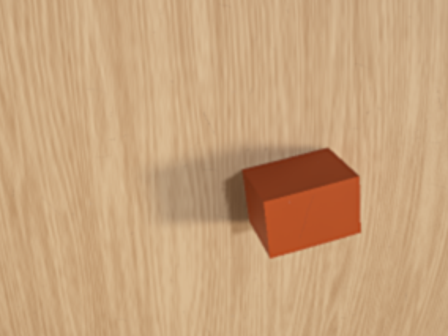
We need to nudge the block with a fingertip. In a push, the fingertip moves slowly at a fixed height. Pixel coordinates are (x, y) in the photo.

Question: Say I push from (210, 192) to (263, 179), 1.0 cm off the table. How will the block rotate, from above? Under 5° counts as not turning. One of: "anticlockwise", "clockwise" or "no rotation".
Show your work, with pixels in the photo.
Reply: In the photo, it goes mostly right.
The center of mass is at (301, 200). Projected to the push's height, it's at (294, 192).
The push's line passes above the center of mass.
Pushing right, above the center of mass, turns it clockwise.
Answer: clockwise
